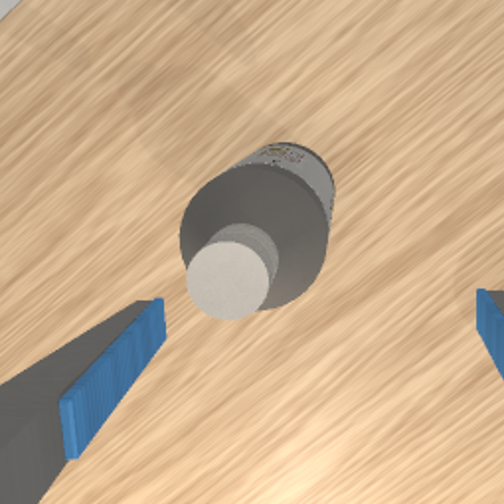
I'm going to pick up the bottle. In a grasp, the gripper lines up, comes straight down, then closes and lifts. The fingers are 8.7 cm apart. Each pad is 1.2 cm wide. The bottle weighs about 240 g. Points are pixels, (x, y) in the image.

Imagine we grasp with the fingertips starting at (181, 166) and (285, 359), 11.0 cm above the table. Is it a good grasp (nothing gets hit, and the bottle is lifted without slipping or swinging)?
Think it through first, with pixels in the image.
Way in: clear.
The fingers overlap it by 2.2 cm from their tips.
Width at the pads: 2.8 cm
Once gripped, the pads press on it head-on.
Weight: about 240 g
Center of mass: (269, 215), 0.4 cm horizontally from the middle of where it's gripped
The pads can hold that.
Answer: Yes.
